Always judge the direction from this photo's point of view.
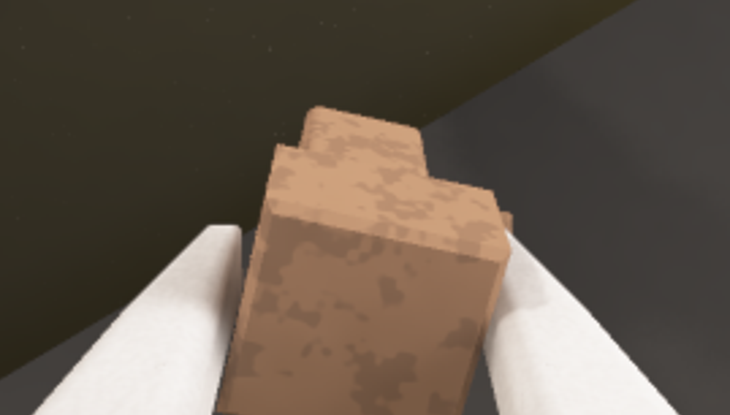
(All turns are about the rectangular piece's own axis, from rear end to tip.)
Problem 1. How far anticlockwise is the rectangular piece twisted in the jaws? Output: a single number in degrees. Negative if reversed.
-13.3
